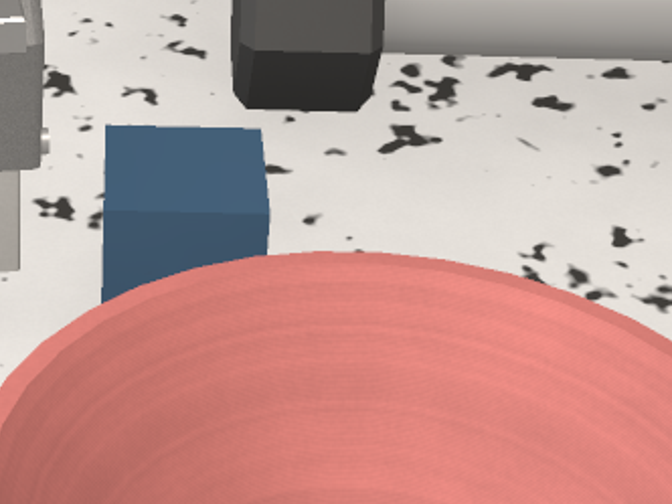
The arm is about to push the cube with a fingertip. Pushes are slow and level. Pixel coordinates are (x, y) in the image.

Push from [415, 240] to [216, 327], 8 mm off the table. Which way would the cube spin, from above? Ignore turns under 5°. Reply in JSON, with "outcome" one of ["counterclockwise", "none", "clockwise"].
{"outcome": "clockwise"}
